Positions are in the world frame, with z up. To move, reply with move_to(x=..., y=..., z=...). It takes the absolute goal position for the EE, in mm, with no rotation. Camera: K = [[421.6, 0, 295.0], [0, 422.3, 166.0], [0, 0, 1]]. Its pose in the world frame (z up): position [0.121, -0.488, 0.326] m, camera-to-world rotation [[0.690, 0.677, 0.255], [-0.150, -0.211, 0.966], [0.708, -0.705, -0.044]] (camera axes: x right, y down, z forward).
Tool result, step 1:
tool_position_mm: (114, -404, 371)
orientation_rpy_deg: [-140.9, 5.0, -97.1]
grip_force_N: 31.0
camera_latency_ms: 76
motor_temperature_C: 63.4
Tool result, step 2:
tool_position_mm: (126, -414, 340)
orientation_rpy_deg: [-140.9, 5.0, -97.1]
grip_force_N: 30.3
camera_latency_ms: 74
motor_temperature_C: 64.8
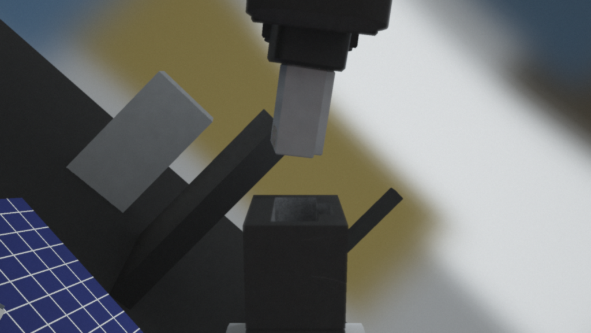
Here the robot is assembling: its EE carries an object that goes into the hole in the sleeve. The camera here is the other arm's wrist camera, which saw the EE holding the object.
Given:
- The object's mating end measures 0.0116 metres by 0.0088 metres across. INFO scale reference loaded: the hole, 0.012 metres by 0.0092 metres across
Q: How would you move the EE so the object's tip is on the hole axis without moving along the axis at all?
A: move_to(x=125, y=-427, z=339)
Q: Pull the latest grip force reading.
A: 30.3 N
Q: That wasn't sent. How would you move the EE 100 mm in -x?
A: move_to(x=26, y=-414, z=340)
